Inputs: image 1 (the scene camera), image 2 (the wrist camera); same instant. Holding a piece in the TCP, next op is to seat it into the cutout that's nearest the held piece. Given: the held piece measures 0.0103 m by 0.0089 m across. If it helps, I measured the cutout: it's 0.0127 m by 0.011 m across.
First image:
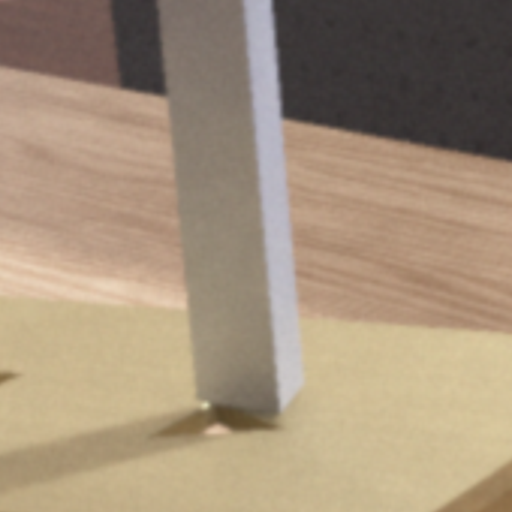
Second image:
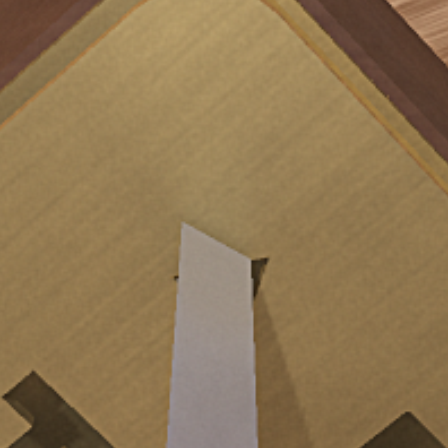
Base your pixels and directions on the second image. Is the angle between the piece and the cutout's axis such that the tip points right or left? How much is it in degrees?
1 deg right
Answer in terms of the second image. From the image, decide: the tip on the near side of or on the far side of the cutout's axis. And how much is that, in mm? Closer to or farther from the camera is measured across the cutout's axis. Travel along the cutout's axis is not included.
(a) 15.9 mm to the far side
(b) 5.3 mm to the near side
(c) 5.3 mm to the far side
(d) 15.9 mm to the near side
b
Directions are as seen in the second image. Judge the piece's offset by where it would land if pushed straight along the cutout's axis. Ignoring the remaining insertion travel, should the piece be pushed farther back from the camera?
Yes.
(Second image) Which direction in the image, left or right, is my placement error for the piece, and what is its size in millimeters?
Left, 2.7 mm
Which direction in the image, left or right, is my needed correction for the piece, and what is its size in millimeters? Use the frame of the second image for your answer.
Right, 2.7 mm
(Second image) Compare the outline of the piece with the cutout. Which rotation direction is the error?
Clockwise
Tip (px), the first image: (260, 402)
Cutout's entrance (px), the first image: (215, 421)
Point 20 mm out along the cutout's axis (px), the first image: (201, 200)
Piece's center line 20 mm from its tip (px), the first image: (240, 183)
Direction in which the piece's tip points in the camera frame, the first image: [0.09, 0.96, 0.25]
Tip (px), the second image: (204, 257)
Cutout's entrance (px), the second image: (226, 292)
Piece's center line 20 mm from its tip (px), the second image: (202, 335)
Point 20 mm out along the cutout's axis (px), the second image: (231, 371)
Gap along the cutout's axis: 0.3 mm
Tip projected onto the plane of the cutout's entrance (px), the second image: (204, 256)
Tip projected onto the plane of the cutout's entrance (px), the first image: (260, 405)
